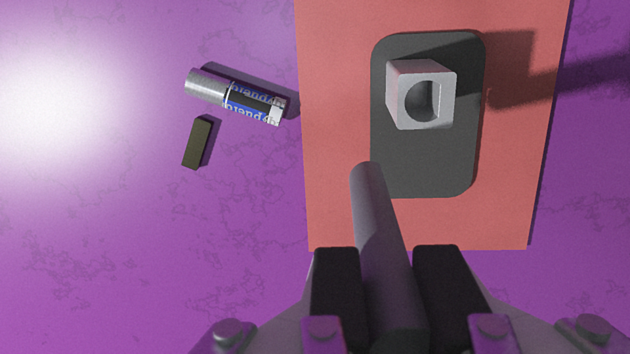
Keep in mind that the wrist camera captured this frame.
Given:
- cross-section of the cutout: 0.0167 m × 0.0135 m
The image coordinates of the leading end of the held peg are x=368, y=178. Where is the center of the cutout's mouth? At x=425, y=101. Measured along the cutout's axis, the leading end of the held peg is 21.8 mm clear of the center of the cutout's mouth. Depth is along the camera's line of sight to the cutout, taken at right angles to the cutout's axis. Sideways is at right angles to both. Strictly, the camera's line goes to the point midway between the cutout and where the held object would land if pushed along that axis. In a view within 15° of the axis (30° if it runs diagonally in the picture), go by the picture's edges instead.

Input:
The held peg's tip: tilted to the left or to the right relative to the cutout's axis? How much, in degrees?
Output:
1° left
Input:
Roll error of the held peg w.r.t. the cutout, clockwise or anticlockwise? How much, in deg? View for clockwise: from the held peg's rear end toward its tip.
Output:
0°
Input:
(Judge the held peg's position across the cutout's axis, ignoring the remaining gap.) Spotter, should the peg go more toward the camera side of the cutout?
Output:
Yes
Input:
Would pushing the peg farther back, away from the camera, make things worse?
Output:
Yes
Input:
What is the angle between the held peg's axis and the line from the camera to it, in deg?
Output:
23
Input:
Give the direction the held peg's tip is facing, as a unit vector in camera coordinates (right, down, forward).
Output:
[0.04, -0.38, 0.92]
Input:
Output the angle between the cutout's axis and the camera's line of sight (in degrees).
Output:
17
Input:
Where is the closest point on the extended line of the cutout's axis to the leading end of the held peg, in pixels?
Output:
x=438, y=115
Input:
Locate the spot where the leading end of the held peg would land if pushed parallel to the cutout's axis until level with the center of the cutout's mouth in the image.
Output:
x=364, y=158
